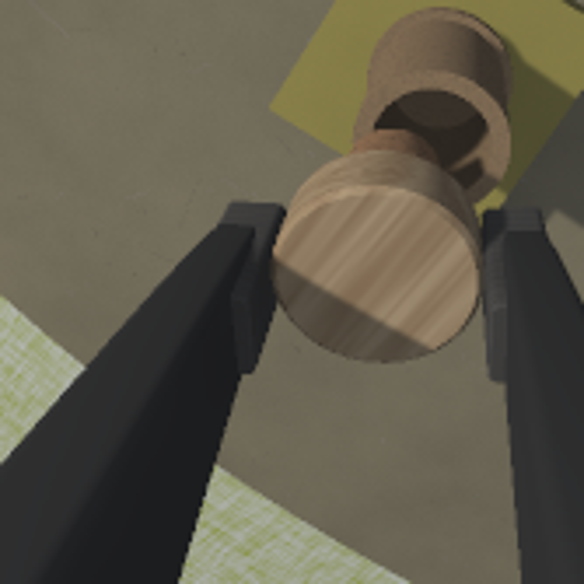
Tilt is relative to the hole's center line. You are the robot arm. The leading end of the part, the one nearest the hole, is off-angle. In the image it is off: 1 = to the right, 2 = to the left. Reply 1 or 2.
2
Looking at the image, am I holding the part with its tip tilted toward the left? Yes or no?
Yes
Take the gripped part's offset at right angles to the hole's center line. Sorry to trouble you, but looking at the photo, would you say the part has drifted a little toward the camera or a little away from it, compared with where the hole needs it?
away
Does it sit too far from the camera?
Yes.
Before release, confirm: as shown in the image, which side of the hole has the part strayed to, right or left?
Left
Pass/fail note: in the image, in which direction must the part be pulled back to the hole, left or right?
Right
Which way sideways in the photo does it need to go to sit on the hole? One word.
right
